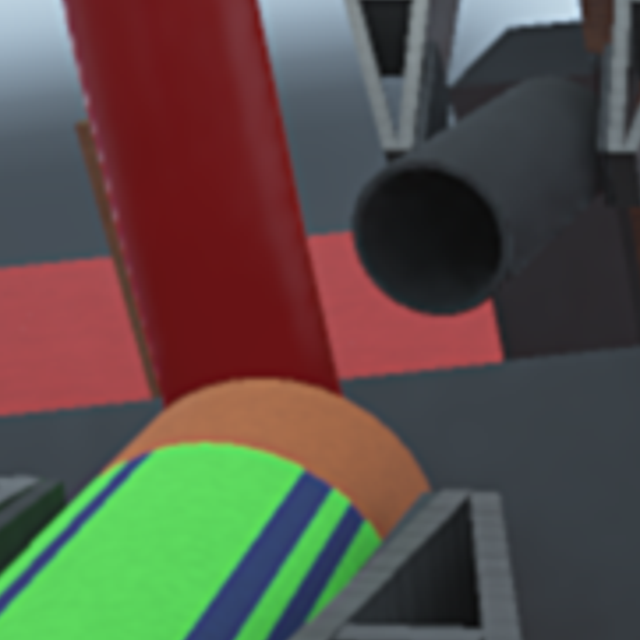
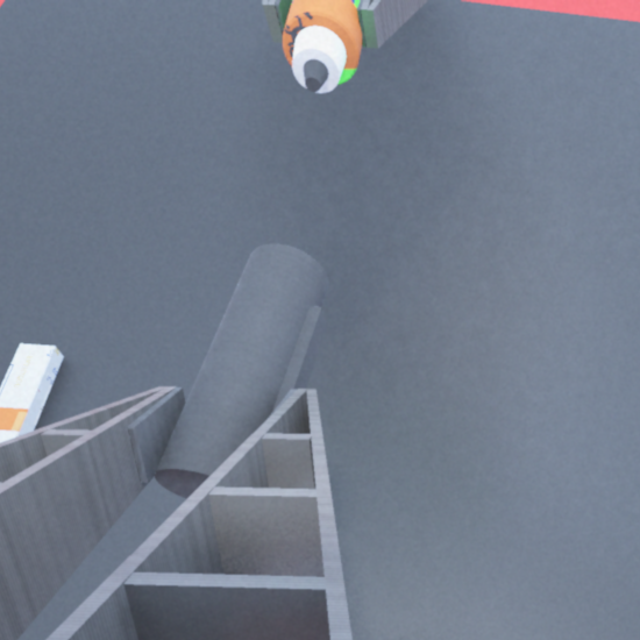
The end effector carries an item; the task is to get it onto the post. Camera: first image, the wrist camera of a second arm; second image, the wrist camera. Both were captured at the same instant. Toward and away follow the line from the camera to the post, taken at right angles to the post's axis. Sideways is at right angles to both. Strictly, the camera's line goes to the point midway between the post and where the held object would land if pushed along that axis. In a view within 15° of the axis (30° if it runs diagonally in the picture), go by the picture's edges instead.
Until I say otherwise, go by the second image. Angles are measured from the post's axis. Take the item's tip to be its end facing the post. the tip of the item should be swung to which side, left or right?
left
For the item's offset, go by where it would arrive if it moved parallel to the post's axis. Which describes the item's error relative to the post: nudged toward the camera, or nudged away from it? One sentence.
It's nudged toward the camera.
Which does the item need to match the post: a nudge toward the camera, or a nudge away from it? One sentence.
It needs a nudge away from the camera.
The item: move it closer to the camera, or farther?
Farther
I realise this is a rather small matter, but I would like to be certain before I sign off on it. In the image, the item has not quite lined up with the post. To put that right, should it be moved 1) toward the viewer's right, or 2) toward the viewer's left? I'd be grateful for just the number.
2
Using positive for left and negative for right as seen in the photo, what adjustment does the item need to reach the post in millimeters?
+4 mm
